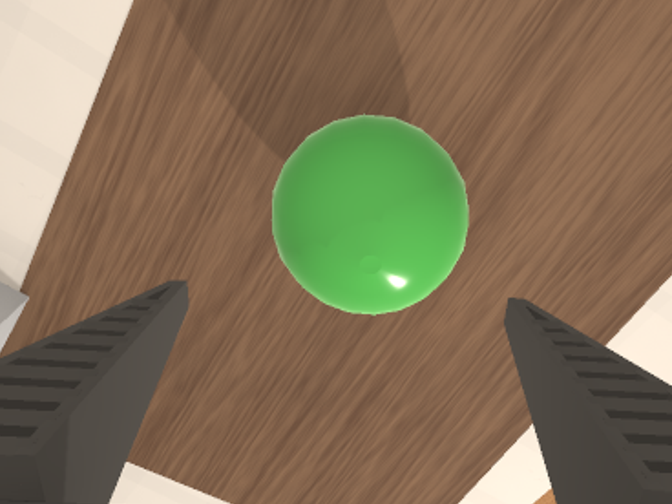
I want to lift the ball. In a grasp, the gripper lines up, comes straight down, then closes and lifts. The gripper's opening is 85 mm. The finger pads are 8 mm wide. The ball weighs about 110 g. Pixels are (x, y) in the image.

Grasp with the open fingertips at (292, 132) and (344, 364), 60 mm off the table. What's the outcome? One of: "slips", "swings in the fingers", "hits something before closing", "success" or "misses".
slips
